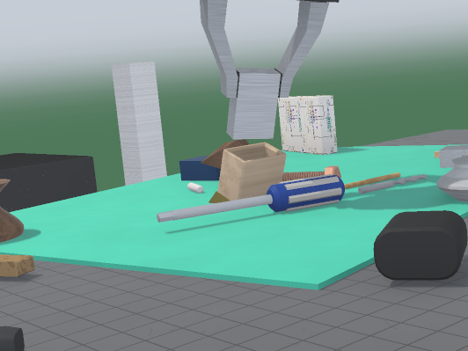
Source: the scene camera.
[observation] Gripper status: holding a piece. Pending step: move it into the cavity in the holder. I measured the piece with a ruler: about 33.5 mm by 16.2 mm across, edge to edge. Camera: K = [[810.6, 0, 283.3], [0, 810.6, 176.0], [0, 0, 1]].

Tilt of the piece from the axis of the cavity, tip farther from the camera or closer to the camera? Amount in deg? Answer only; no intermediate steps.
closer, 2 degrees
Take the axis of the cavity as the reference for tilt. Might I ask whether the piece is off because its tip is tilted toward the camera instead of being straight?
Yes
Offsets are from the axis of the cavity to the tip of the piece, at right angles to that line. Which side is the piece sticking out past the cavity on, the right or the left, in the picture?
left
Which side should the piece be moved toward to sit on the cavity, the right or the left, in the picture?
right
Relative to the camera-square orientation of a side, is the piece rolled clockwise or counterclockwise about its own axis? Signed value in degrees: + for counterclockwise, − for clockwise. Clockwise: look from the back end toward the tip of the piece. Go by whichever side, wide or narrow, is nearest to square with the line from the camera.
22
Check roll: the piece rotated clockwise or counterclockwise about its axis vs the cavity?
clockwise
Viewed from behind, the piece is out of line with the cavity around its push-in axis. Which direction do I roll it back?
Counterclockwise
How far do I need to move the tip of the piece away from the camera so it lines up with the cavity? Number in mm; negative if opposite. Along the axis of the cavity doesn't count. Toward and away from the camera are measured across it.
-1
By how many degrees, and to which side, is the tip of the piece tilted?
2° to the right
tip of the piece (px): [249, 135]
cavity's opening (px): [255, 151]
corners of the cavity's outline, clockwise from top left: [229, 150], [265, 144], [280, 153], [245, 159]
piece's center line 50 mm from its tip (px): [256, 73]
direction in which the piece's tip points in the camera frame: [-0.12, 0.93, 0.36]
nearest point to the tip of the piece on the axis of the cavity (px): [257, 137]
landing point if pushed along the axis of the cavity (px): [247, 149]
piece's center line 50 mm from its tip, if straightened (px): [258, 75]
